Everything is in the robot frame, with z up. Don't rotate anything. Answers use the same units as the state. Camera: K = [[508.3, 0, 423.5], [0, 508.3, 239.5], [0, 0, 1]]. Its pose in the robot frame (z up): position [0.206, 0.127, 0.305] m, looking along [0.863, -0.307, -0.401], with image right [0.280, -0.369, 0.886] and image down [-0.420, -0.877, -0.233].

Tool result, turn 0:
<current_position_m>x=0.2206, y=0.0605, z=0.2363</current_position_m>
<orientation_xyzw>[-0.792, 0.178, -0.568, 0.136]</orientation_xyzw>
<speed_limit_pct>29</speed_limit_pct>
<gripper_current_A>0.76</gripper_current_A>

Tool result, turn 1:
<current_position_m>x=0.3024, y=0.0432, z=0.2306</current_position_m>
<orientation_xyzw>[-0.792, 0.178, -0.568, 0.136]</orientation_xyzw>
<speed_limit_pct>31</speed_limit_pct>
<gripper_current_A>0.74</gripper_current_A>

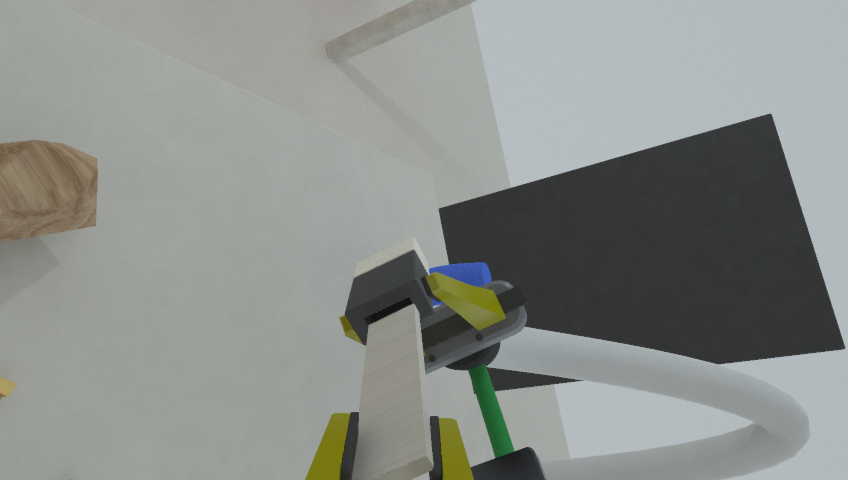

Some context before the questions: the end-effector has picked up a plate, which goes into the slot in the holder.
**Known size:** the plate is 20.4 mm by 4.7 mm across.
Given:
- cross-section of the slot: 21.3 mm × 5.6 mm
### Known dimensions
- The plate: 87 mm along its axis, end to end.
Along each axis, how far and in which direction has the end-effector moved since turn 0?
x=0.0818, y=-0.0173, z=-0.0057
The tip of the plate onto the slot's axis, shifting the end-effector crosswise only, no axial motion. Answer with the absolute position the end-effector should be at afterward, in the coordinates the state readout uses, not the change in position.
x=0.3016, y=0.0431, z=0.2284
